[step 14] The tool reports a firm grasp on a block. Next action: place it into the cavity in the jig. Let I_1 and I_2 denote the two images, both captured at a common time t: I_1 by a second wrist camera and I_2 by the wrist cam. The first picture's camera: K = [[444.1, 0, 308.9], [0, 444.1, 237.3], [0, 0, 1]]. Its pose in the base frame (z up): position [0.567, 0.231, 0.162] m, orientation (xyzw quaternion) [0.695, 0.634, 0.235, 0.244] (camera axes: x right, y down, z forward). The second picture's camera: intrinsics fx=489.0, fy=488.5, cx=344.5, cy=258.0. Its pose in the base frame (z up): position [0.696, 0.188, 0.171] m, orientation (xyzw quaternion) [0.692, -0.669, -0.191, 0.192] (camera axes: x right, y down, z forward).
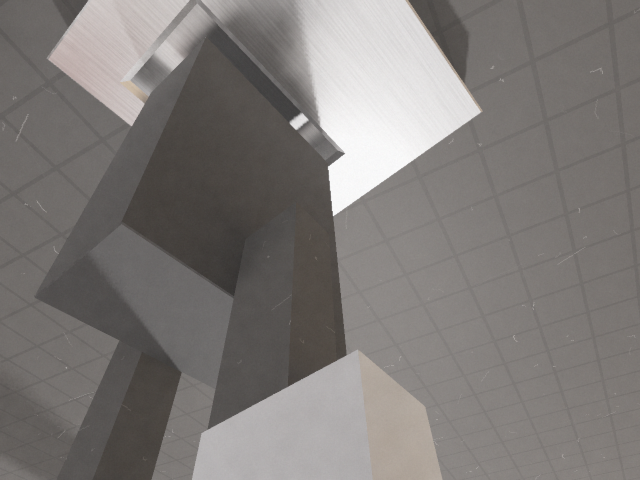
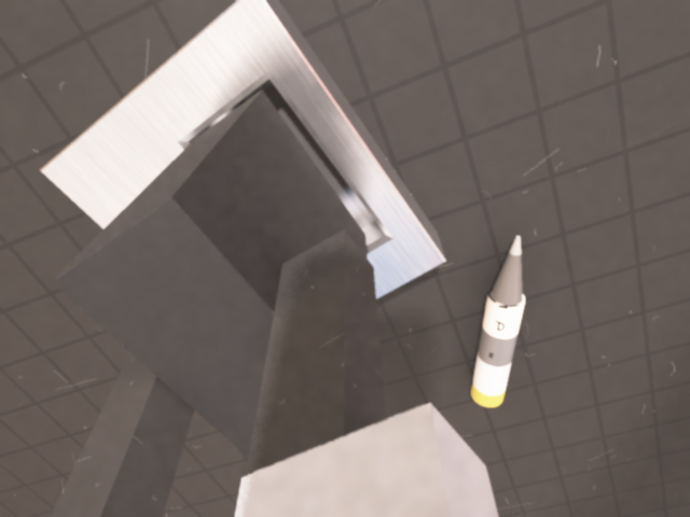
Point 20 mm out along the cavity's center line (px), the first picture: (232, 149)
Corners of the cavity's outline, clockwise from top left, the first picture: (196, 4), (338, 153), (271, 205), (128, 82)
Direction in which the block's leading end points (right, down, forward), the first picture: [-0.02, -0.67, 0.74]
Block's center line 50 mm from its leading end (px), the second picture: (260, 266)
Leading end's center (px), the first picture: (245, 129)
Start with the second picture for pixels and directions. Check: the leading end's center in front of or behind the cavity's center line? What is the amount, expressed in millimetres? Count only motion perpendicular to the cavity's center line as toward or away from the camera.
In front, 2 mm
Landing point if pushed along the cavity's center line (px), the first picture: (245, 126)
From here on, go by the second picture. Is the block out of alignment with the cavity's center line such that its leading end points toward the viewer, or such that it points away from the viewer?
Away
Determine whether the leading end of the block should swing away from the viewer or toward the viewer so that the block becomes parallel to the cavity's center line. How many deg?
Toward, 2°
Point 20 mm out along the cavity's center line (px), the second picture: (284, 220)
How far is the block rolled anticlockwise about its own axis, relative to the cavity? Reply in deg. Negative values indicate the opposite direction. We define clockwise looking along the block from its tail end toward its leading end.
-1
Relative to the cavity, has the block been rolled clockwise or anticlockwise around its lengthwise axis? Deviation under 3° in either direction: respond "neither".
neither
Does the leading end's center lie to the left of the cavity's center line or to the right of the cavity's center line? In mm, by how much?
Left, 2 mm
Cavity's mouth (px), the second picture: (291, 192)
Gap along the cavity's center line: 2 mm
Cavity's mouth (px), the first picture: (239, 120)
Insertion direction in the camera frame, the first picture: [-0.02, -0.64, 0.77]
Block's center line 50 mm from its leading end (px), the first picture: (227, 227)
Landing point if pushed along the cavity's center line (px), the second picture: (285, 185)
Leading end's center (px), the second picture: (284, 188)
